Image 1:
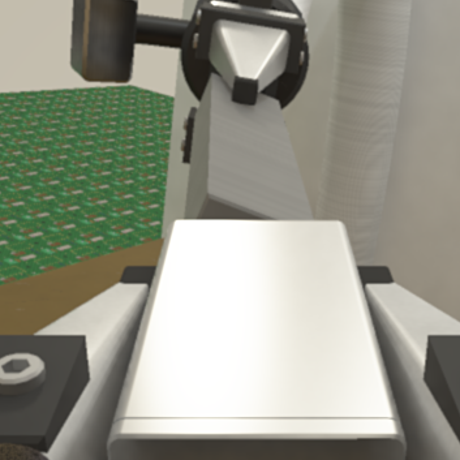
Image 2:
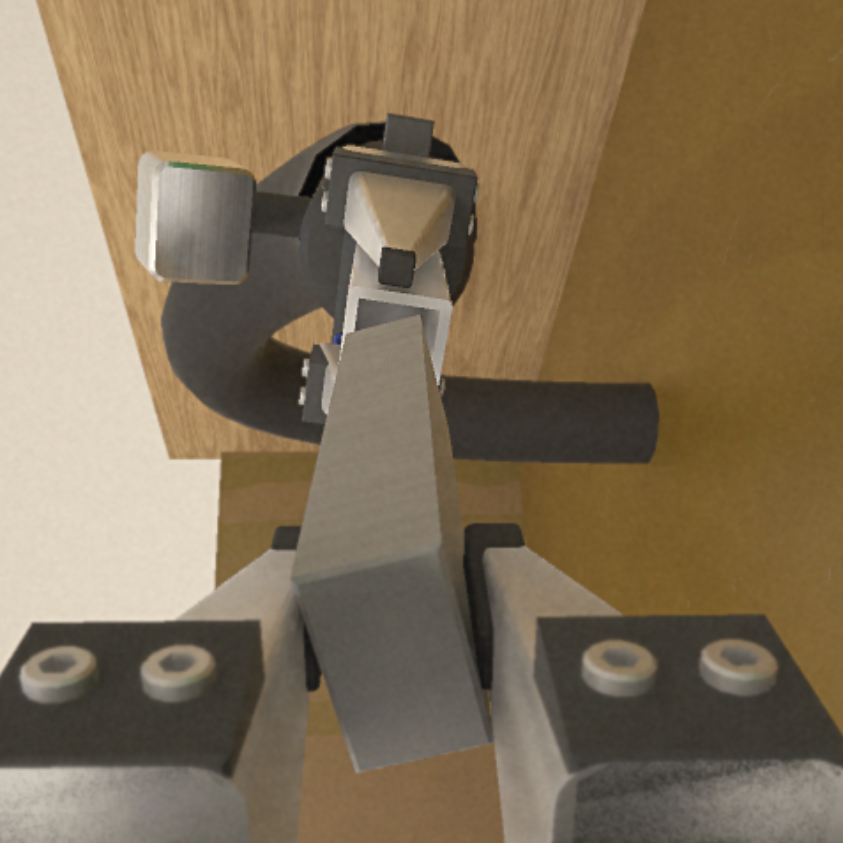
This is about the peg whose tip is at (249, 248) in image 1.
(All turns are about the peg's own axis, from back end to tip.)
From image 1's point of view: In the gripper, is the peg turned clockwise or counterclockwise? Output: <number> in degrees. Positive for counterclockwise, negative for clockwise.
-14
